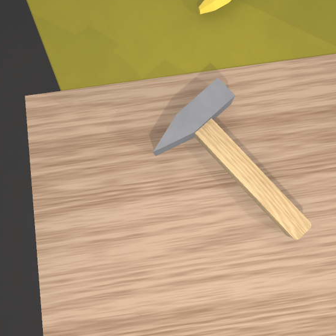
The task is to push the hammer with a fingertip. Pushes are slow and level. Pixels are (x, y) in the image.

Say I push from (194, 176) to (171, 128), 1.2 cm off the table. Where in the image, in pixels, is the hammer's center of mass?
(201, 121)

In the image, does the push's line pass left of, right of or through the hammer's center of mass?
Left of it

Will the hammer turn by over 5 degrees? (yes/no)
yes
